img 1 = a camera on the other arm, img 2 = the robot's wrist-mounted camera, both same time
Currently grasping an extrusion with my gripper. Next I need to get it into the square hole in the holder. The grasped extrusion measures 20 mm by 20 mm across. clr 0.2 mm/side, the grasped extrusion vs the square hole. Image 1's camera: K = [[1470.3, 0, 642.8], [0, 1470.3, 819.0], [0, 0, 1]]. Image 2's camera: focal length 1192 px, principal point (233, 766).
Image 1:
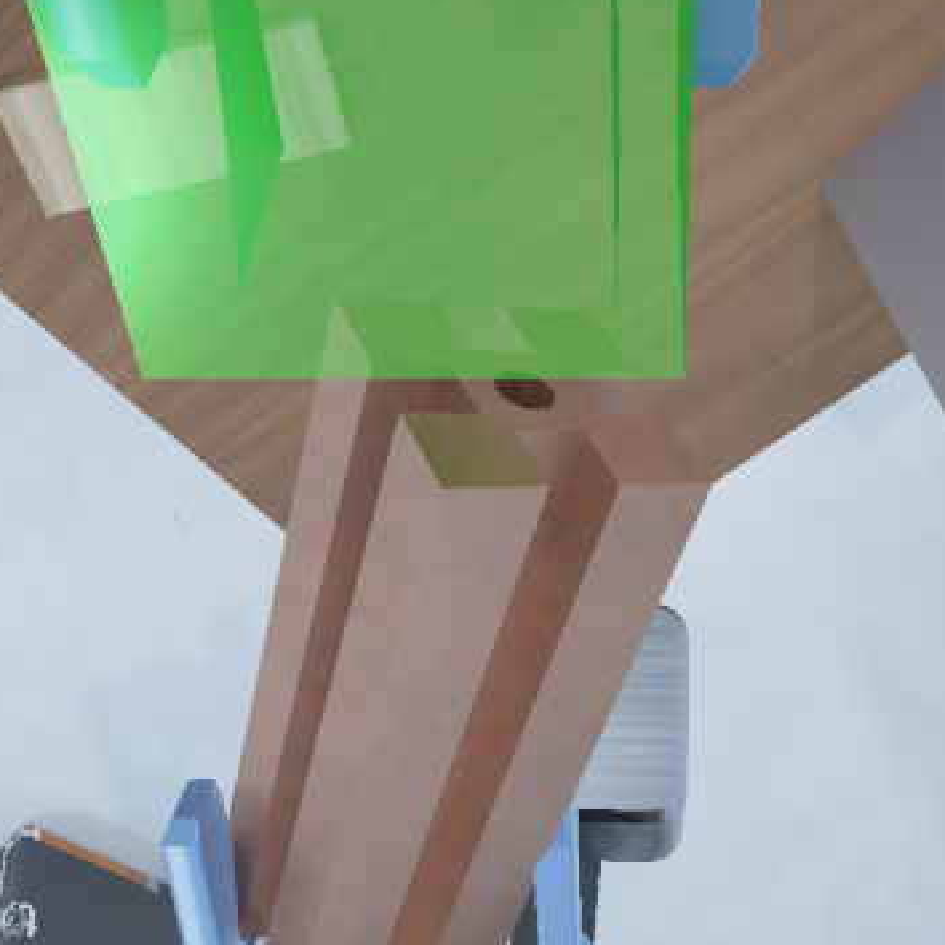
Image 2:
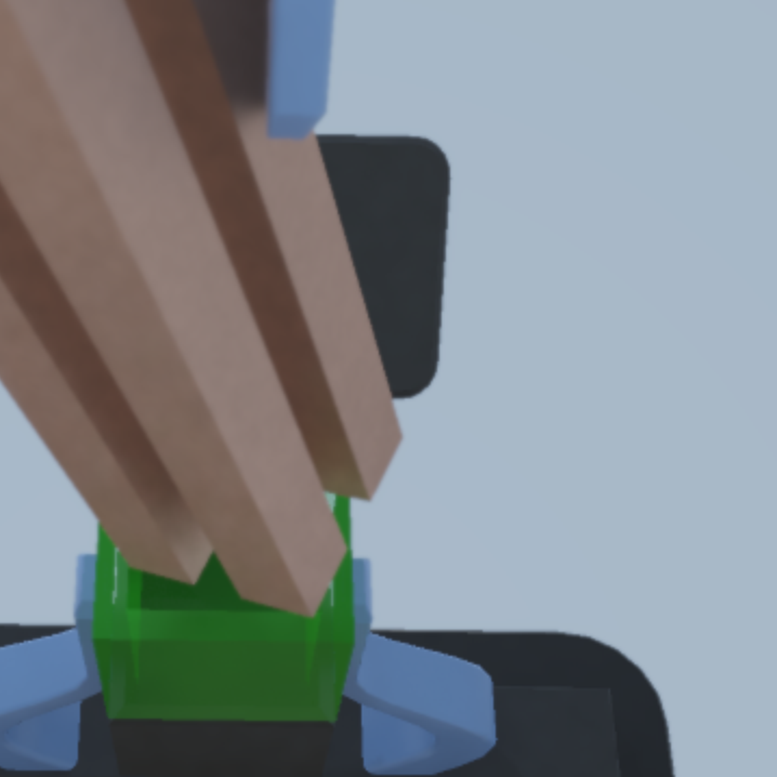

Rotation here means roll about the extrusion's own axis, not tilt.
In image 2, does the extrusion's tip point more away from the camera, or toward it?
Away

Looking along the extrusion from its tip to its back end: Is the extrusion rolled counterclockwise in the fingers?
Yes

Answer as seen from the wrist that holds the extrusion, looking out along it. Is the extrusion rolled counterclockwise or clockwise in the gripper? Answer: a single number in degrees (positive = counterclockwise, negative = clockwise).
-27

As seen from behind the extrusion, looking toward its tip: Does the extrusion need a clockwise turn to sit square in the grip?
No
